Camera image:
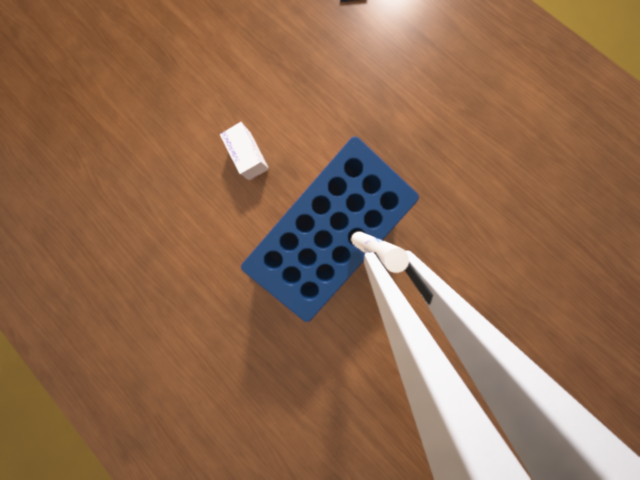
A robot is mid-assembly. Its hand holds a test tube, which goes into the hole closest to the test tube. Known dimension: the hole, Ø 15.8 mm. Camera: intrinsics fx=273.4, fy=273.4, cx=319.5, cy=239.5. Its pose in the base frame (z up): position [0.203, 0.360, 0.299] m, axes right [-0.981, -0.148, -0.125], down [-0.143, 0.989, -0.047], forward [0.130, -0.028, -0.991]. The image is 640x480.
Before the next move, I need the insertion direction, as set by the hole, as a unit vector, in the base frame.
[0.19, -0.13, -0.97]
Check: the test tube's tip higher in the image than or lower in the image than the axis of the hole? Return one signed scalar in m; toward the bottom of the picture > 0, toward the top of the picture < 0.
0.0010
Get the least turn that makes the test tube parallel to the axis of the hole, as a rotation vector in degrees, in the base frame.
[0, 0, 0]
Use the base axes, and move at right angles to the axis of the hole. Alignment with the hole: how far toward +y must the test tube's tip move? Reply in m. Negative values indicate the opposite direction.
-0.0010
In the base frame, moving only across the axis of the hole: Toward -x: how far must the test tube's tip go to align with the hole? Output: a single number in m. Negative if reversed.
-0.0002
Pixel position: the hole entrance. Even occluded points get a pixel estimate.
[357, 237]
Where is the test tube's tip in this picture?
[358, 239]
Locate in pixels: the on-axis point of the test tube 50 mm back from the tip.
[373, 247]
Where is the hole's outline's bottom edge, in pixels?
[357, 246]
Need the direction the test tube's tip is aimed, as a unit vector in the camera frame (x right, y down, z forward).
[-0.05, -0.11, 0.99]
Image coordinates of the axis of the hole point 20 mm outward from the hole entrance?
[362, 239]
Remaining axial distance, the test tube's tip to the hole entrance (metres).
Can't tell exactly when looking along the axis: roughly 0.0030 to 0.0270 m. A side view would help.
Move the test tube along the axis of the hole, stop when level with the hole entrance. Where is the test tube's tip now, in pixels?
[357, 238]
